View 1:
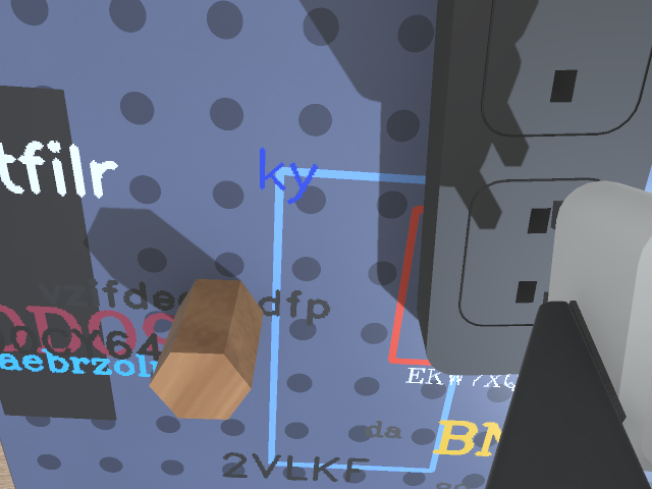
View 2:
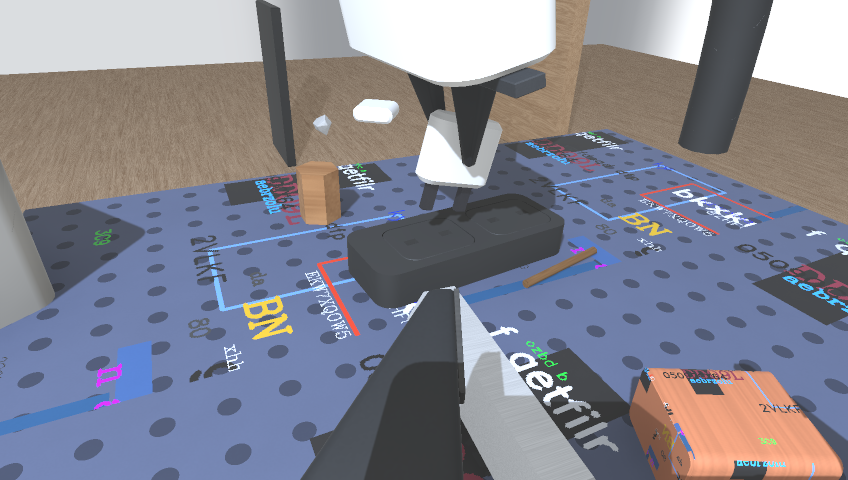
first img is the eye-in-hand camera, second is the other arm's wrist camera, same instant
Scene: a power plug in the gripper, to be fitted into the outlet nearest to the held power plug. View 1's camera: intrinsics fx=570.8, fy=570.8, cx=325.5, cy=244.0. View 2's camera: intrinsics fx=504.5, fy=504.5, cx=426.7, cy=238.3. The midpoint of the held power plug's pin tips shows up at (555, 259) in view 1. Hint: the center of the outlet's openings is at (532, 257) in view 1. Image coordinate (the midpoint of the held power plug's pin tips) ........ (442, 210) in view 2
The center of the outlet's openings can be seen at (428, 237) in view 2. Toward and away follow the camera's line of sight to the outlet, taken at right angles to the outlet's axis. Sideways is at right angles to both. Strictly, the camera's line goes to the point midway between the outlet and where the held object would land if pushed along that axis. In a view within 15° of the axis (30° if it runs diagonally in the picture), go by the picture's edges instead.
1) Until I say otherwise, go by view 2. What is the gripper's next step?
Tilt the power plug's back end 12.7° left and 8.1° toward the camera, pivoting on its tip. Move the power plug 0.0068 m left and 0.0051 m toward the camera. Then guide it straight in.
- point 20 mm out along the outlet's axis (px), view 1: (559, 302)
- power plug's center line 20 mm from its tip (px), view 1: (593, 287)
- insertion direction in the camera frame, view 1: [0.00, -0.50, 0.87]
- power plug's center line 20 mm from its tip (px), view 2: (452, 175)
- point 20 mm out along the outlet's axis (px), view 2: (429, 204)
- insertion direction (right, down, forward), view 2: [-0.03, 0.87, 0.49]
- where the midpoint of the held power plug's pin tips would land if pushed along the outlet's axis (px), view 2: (440, 233)
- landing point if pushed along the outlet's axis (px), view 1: (535, 229)

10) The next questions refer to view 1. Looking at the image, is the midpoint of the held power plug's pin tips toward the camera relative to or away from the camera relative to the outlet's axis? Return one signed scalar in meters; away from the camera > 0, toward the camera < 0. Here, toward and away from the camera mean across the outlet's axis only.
-0.0073

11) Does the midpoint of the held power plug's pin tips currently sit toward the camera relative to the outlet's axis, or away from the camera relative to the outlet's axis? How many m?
0.0073 m toward
